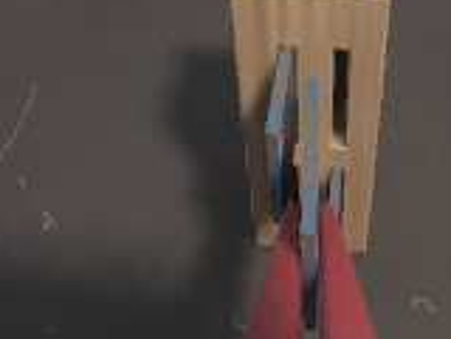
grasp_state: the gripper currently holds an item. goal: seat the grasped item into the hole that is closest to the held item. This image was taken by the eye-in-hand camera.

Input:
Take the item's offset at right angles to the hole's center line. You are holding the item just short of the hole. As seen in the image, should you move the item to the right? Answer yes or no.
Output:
Yes

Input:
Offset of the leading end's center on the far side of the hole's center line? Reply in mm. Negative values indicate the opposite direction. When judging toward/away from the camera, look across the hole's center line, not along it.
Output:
0

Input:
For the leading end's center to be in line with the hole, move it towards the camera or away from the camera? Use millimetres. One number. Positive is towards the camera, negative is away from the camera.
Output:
0

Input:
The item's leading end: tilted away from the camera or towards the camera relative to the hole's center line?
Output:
away

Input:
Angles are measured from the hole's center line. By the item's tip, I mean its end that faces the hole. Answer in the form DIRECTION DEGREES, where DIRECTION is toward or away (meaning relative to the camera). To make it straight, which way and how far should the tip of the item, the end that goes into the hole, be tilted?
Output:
toward 6

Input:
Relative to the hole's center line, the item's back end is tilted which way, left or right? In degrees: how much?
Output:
3 deg right

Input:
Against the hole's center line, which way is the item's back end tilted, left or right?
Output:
right
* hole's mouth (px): (338, 102)
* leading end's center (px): (312, 133)
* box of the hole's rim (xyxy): [331, 50, 348, 147]
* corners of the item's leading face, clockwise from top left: (306, 77), (319, 77), (318, 181), (306, 181)
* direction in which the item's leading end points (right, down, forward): [0.02, -0.57, 0.82]
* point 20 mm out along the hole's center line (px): (332, 190)
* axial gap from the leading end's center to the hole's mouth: 8 mm
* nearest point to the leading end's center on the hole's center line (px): (336, 134)
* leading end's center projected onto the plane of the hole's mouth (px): (316, 101)
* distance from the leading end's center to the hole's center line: 4 mm
